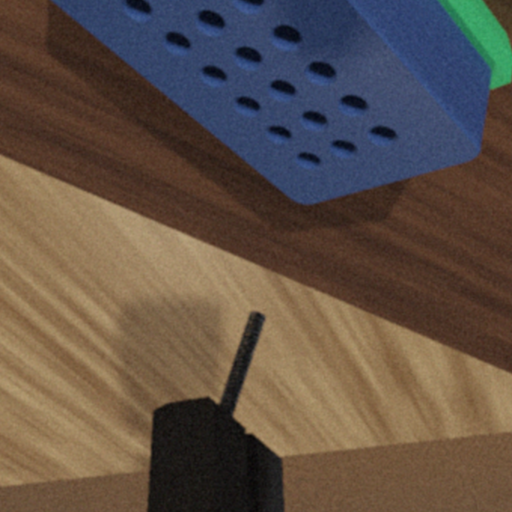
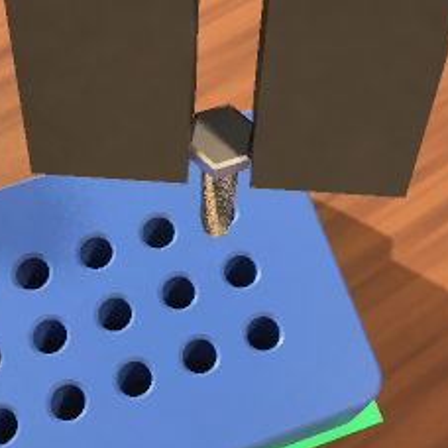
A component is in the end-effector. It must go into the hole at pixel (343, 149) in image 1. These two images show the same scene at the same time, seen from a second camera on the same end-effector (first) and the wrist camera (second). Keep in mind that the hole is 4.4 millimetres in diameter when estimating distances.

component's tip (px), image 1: (258, 314)
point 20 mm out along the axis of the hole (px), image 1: (319, 241)
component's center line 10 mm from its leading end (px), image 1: (239, 371)
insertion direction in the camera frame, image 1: [0.28, -0.86, 0.42]
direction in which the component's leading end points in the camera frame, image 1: [0.32, -0.86, 0.39]
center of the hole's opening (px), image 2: (240, 270)
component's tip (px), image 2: (216, 222)
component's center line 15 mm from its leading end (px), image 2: (219, 173)
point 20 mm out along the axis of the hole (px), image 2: (246, 222)
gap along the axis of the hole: 36 mm
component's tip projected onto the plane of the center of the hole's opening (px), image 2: (212, 311)
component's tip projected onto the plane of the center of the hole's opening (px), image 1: (309, 138)

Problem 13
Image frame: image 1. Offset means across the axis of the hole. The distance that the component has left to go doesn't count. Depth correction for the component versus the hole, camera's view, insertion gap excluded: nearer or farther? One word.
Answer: farther

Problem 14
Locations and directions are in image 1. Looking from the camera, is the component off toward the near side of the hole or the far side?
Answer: Near side

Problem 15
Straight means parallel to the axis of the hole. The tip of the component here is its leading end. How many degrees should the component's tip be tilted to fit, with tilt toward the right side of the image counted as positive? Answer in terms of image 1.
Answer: -2°

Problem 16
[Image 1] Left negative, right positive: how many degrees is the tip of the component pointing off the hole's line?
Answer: 2°

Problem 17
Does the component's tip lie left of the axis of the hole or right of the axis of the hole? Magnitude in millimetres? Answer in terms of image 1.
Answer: 7 mm left

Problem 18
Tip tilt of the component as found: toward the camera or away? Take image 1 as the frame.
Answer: As found, the tip is tilted 2° toward the camera.
